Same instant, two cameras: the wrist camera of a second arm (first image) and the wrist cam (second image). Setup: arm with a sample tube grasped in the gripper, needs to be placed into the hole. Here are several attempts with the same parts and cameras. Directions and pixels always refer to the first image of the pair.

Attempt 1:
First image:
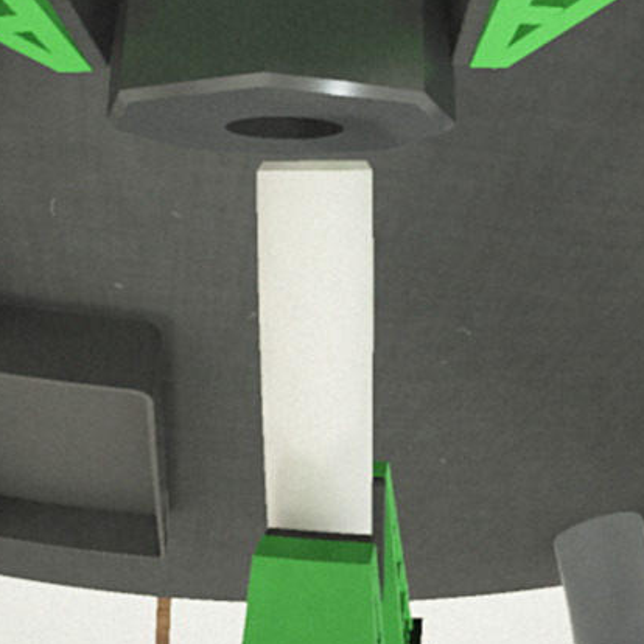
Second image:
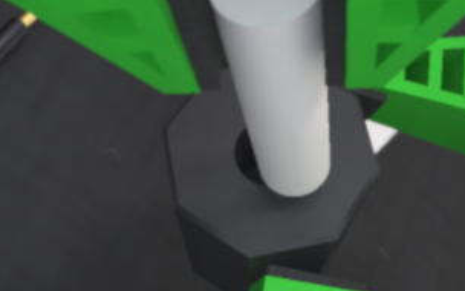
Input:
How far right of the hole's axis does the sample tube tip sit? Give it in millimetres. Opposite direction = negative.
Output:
3.5

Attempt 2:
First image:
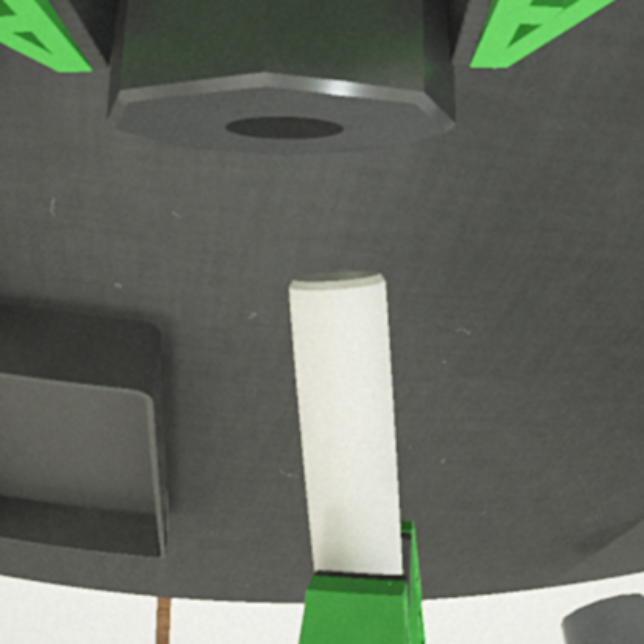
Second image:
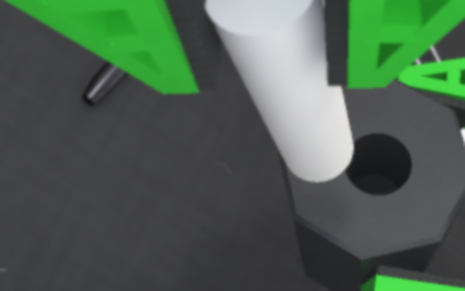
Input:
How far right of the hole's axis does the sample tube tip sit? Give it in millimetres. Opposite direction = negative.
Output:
6.7

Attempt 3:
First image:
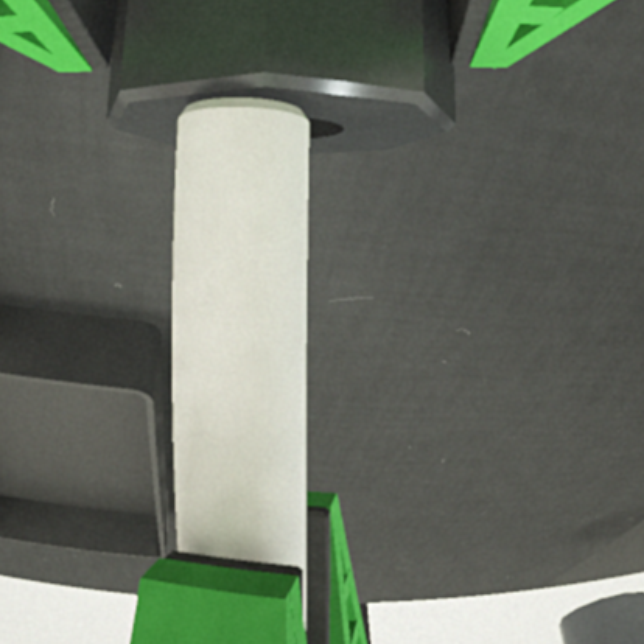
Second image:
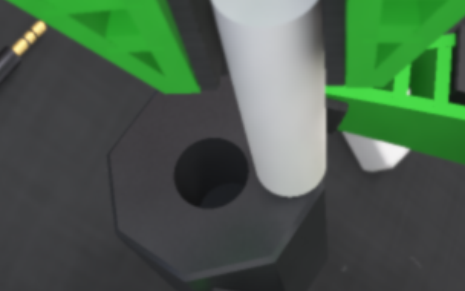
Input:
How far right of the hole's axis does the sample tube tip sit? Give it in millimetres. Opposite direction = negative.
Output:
-4.4

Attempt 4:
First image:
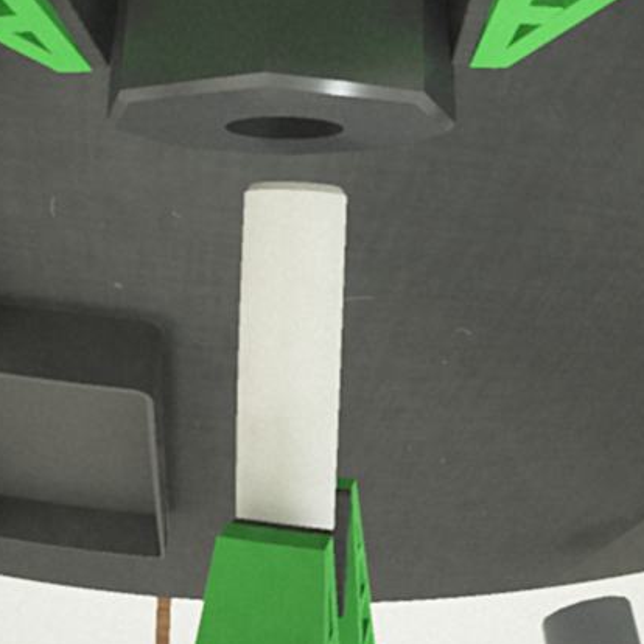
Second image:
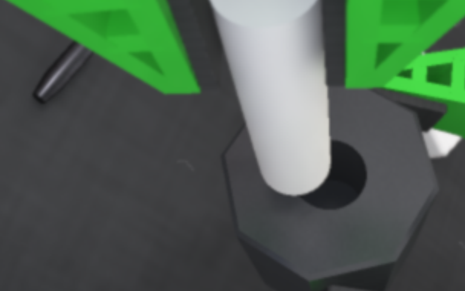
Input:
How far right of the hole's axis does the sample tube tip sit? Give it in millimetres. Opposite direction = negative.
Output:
1.5
